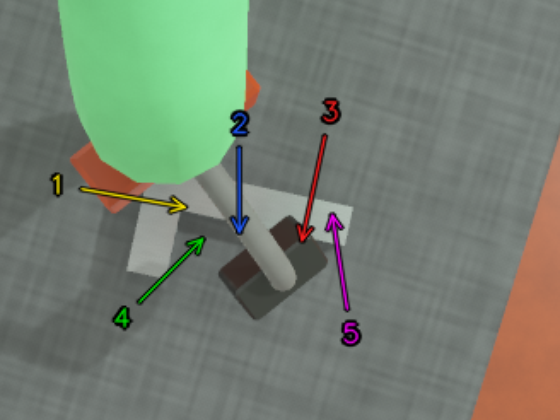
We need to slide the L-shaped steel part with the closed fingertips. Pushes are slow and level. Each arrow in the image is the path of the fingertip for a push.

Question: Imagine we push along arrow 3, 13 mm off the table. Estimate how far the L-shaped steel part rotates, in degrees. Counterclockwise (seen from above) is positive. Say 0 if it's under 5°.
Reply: -23

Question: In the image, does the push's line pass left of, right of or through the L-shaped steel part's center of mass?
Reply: Right of it

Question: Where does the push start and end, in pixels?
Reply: From [324, 135] to [302, 240]
